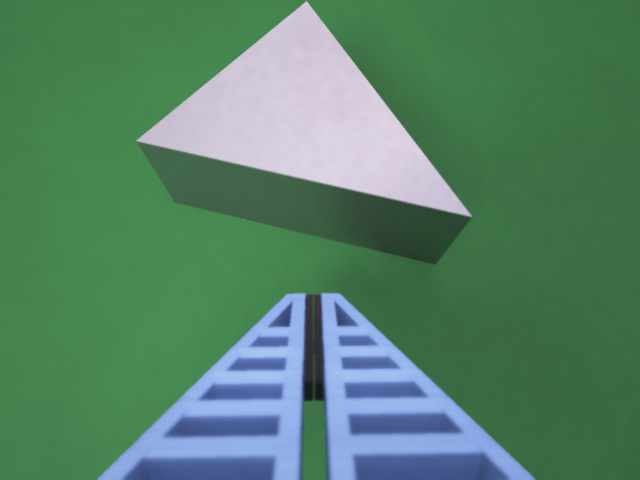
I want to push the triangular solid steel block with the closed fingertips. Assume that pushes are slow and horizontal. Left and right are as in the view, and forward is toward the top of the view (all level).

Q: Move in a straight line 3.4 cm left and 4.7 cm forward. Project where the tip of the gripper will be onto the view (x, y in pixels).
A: (199, 146)

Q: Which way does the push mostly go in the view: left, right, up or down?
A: up

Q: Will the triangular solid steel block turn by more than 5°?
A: Yes.

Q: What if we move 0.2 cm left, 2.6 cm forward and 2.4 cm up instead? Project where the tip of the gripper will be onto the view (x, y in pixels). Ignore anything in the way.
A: (306, 158)
